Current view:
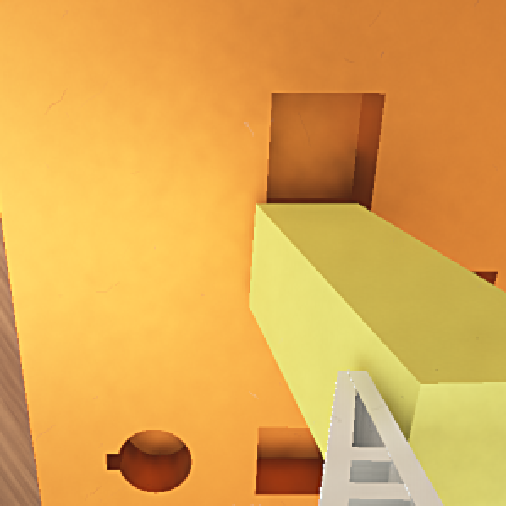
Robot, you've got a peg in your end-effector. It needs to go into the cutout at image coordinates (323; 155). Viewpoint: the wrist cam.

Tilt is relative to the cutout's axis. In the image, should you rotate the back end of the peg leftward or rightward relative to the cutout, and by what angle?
Leftward, 5°
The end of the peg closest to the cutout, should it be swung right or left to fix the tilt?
It should be swung right.
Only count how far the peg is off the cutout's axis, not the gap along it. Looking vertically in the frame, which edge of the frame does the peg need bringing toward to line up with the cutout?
The top edge
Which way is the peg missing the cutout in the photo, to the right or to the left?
It's missing it to the left.
